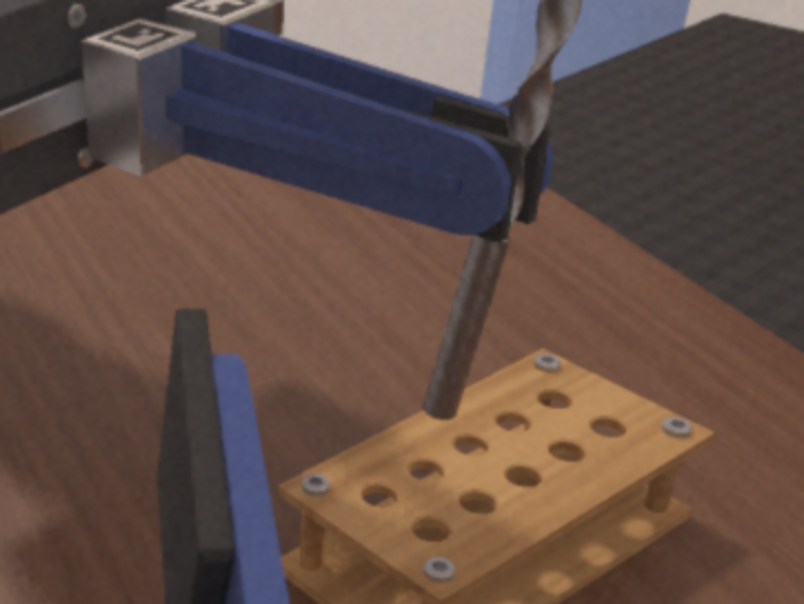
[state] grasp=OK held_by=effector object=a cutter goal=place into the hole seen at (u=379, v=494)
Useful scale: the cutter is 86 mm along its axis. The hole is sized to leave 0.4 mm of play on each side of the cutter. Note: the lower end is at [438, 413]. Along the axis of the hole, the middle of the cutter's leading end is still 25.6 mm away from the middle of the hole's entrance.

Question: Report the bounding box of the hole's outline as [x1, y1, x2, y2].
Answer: [361, 483, 397, 505]

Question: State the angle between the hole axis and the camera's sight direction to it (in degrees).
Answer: 52°

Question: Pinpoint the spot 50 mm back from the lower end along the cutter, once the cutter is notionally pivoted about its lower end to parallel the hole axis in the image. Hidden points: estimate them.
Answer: [470, 176]

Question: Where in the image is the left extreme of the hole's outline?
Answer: [361, 492]

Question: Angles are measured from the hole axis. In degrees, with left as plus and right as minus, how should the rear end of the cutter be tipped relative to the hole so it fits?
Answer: +8°

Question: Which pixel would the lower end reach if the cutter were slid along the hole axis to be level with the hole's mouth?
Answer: [425, 515]

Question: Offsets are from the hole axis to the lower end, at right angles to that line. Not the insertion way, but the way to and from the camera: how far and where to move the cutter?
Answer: 4.8 mm farther from the camera

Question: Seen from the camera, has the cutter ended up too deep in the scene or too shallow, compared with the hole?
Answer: Too shallow

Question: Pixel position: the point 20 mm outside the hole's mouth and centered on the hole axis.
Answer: [387, 417]

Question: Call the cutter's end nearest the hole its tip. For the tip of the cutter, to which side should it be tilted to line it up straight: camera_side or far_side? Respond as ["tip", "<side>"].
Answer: ["tip", "far_side"]

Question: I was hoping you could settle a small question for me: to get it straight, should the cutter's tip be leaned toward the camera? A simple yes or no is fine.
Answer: No
